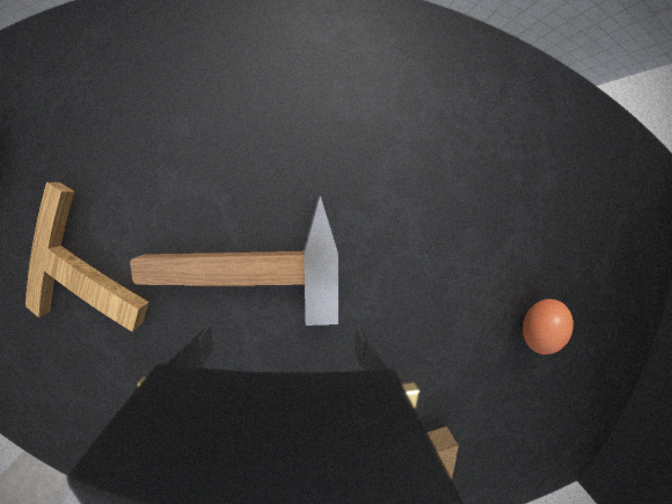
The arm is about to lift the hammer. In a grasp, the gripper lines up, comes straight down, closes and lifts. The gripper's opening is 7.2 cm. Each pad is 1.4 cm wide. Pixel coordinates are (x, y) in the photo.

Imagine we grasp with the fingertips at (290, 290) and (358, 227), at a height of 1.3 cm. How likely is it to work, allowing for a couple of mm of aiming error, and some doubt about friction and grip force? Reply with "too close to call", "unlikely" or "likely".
too close to call
